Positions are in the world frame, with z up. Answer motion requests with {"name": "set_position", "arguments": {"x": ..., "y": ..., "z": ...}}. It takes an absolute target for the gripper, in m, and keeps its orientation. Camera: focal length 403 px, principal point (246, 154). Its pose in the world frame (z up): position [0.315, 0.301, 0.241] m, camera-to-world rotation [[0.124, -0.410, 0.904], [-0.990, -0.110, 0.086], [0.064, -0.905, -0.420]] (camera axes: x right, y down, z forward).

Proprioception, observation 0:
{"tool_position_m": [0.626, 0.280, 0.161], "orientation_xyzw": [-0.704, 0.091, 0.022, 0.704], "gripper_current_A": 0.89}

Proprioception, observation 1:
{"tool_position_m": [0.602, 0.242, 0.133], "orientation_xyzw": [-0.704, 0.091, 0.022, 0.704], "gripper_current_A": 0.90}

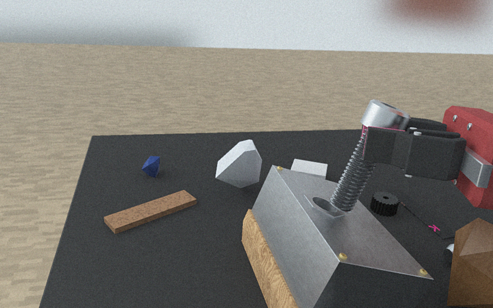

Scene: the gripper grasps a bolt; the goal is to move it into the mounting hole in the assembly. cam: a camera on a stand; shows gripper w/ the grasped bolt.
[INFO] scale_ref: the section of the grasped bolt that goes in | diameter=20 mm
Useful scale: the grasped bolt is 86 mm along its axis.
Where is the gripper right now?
[0.602, 0.242, 0.133]

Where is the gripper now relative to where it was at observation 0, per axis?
[-0.024, -0.038, -0.028]
